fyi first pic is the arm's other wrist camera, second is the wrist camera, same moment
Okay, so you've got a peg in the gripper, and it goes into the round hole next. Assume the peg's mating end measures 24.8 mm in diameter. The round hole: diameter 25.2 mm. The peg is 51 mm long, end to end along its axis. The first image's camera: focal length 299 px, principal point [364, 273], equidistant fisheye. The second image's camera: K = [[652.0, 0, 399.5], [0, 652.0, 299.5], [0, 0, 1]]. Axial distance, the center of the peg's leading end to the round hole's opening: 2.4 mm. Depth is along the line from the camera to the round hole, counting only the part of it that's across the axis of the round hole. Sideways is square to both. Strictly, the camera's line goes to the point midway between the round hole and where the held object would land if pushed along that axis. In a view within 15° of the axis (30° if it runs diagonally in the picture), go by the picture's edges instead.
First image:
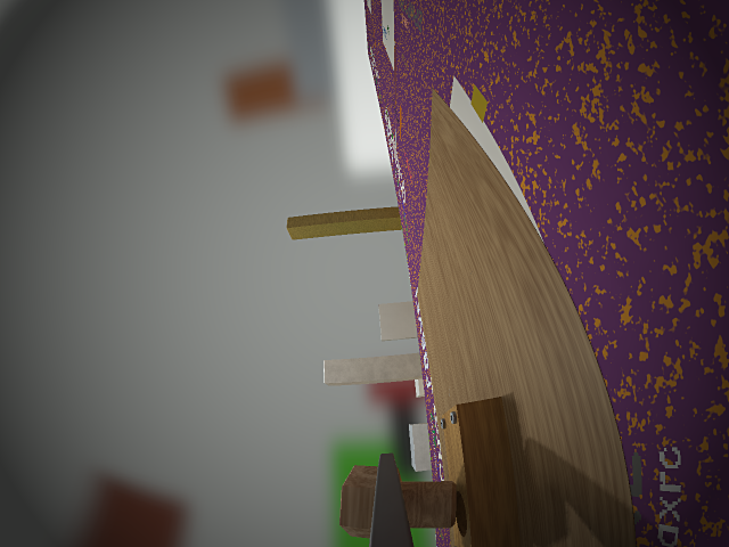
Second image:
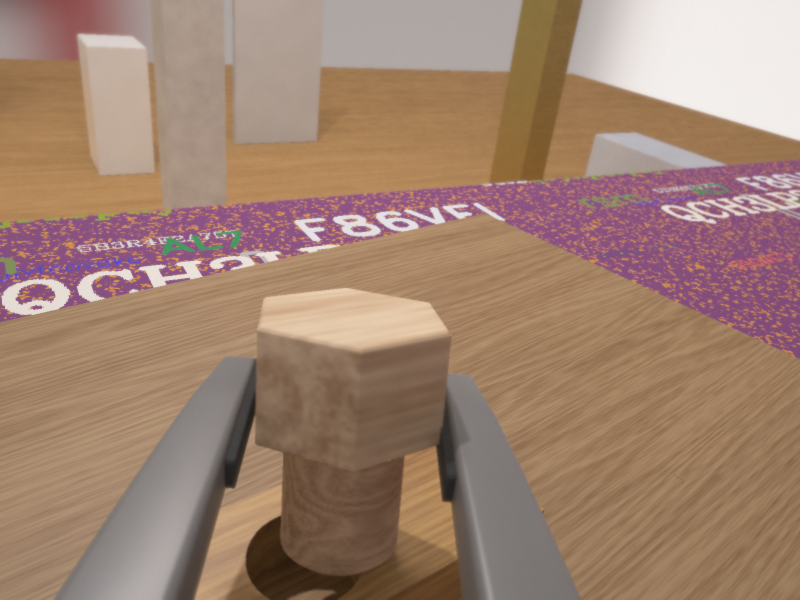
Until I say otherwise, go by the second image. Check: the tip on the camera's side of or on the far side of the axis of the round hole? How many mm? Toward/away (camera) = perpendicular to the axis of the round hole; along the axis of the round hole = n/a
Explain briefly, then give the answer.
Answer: The second image: tip at [338, 543], round hole at [305, 555]
The first image: tip at [455, 504], round hole at [460, 514]
Let g be the gap along the axis, d the offset away from the second image's camera, and s the offset to the right in the second image
s ≈ 6.8 mm
In the second image it looks 2.5 mm out along the axis: 0.64 g + 0.76 d - 0.03 s = 2.5
In the first image it looks 1.6 mm out along the axis: 0.98 g + 0.14 d - 0.15 s = 1.6
Solving: g = 2.5 mm, d = 1.5 mm
Final answer: 1.5 mm to the far side
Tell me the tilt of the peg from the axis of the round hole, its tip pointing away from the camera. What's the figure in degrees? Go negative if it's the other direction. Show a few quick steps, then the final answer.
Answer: Tip at [338, 543]
50 mm back along its center line: [352, 320]
If it were straight, that would be at [357, 346]
The difference has a component of 30.9 px away from the camera
At about 2.8 px/mm, that's 30.9 / 2.8 = 11.0 mm
Its rear end leans asin(11.0 / 50) = 13° that way, so its tip points towards the camera
Final answer: -13
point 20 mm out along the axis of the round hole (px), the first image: [419, 520]
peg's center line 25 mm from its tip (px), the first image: [403, 504]
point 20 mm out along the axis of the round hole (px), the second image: [310, 485]
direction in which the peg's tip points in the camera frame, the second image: [-0.08, 0.96, 0.27]
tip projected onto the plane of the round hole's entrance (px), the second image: [338, 551]
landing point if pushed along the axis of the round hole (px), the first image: [460, 503]
